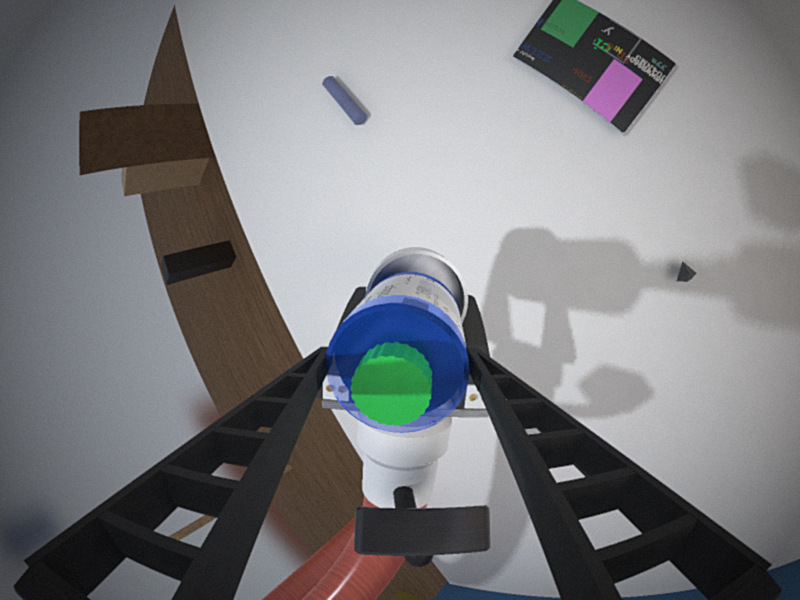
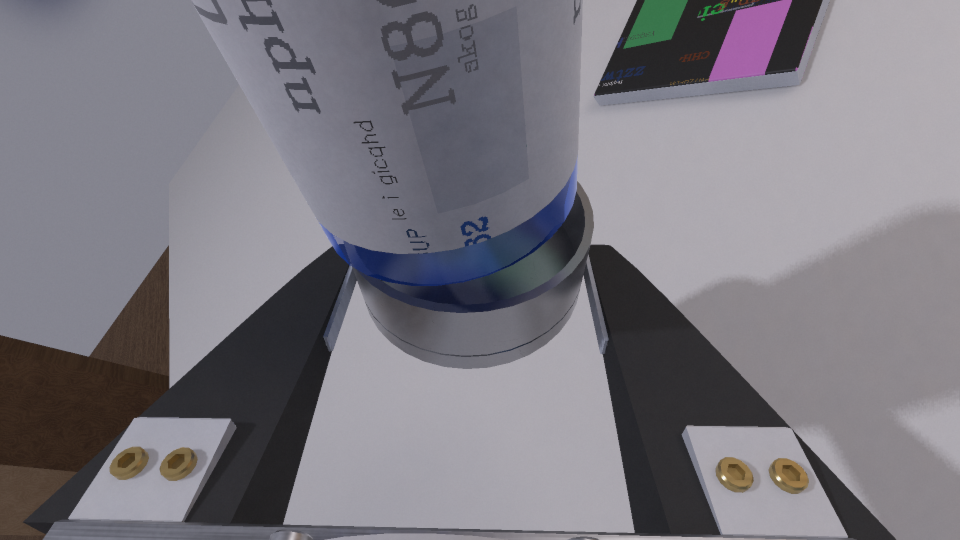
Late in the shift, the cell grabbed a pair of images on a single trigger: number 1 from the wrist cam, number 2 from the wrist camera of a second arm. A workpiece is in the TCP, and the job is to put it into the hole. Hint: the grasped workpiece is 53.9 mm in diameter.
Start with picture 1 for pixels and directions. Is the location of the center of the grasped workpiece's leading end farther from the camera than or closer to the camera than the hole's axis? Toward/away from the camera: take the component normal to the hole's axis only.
farther

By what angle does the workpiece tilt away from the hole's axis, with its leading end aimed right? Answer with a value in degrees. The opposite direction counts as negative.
7

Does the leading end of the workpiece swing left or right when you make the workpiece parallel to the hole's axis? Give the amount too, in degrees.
left, 7°

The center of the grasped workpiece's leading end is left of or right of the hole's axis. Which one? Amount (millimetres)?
left, 5 mm

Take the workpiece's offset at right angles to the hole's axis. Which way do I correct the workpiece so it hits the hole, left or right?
right
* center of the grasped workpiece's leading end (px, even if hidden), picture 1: (411, 318)
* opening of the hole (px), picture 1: (416, 302)
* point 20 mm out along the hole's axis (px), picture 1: (418, 311)
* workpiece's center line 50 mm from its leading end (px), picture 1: (401, 354)
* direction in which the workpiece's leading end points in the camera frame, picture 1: [0.12, -0.24, 0.96]
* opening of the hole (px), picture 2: (468, 211)
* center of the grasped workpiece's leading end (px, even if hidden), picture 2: (449, 193)
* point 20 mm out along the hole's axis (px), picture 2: (463, 140)
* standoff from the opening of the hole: 11 mm
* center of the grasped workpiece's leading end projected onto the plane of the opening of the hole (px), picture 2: (453, 231)
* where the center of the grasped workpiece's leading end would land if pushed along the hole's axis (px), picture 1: (410, 313)
